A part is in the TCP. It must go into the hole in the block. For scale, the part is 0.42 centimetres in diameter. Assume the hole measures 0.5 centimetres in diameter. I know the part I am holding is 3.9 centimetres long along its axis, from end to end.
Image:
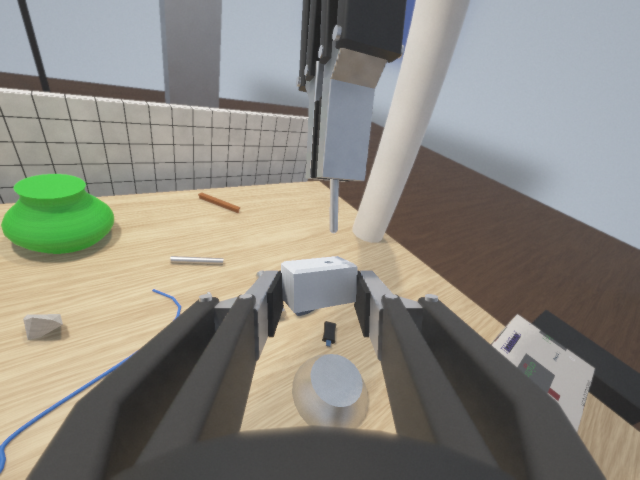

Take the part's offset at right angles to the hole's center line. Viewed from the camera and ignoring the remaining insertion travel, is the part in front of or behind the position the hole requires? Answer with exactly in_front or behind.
in_front

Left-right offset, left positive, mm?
-2 mm

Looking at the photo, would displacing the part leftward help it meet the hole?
Yes
